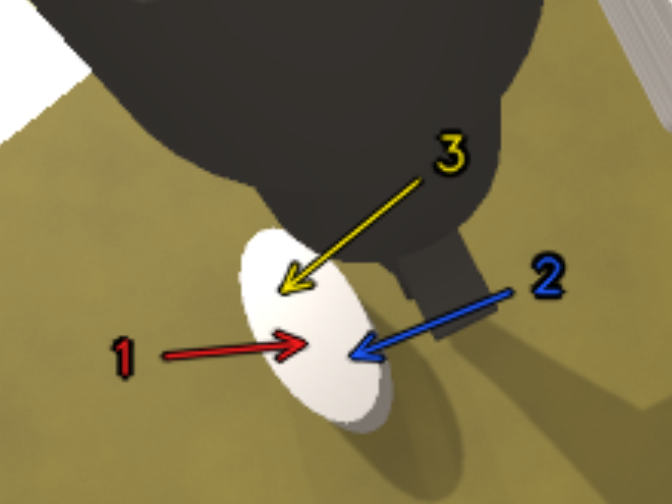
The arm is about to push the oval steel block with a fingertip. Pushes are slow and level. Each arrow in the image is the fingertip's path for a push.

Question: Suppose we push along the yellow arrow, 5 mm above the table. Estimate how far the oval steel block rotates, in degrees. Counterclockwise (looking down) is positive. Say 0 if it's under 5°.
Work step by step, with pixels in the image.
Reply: The push goes from [418, 181] to [284, 290].
In the image, it goes mostly left.
The center of mass is at [320, 336]. Projected to the push's height, it's at [328, 344].
The push's line passes above the center of mass.
Pushing left, above the center of mass, turns it counterclockwise.
Answer: 33
